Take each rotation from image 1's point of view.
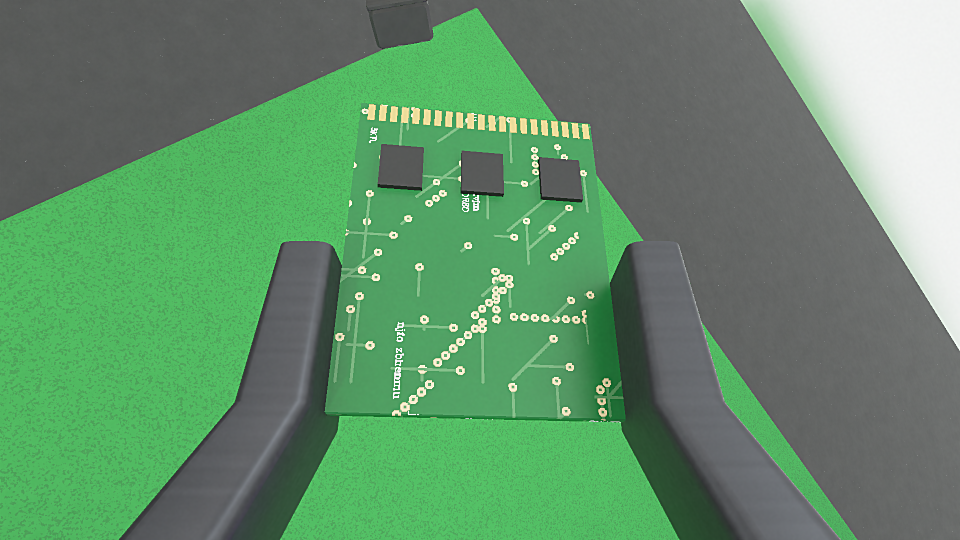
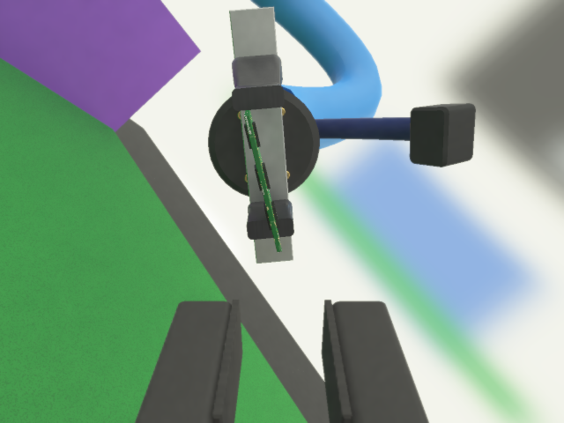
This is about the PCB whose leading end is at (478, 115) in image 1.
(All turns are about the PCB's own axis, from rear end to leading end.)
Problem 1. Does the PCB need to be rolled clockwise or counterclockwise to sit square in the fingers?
counterclockwise

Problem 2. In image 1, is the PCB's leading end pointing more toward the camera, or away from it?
away

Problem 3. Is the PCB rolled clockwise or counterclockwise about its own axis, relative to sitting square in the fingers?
clockwise
